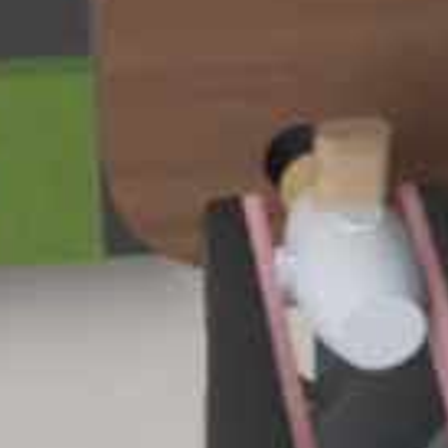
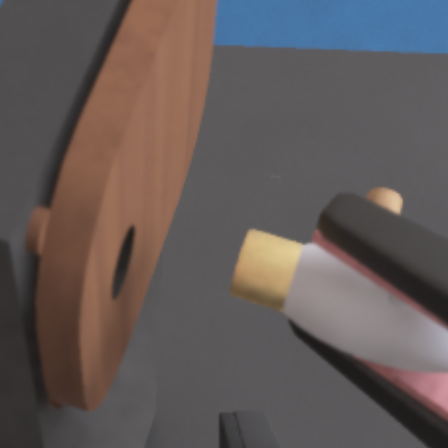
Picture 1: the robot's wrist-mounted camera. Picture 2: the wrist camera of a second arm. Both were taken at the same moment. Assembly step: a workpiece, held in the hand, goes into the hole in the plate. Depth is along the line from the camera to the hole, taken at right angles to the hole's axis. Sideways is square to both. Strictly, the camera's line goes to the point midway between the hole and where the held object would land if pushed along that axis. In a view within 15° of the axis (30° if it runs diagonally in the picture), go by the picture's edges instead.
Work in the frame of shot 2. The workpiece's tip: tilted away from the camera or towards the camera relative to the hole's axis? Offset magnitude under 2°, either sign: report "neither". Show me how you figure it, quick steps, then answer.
If it were straight, the workpiece would be seen about 86° from end-on
It's seen about 86° from end-on
Its rear end leans 86 - 86 = 0°
Answer: neither
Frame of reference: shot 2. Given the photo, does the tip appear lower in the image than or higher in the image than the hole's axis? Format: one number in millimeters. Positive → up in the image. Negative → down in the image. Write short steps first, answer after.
Tip at (239, 261), hole at (123, 262)
Gap along the axis ≈ 14.1 mm
Pushed straight in, it lands at (132, 233)
Its miss has a component of 30.3 px up in the image
Scale that way ≈ 7.81 px/mm
Offset = 30.3 / 7.81 = 3.9 mm
Answer: 3.9
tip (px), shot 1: (316, 183)
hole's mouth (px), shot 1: (302, 160)
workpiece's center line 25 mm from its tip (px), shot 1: (369, 305)
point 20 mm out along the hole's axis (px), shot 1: (333, 237)
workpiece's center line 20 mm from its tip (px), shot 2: (398, 311)
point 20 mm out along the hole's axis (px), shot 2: (277, 303)
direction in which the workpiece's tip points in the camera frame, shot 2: [-0.93, -0.29, 0.22]
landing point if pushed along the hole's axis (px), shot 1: (295, 132)
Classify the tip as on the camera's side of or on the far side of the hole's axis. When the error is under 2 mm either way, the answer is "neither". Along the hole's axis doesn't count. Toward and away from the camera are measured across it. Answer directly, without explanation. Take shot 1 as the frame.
camera's side
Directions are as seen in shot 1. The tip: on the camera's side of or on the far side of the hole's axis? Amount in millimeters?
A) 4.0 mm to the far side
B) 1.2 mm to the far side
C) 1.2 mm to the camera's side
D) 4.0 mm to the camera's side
D
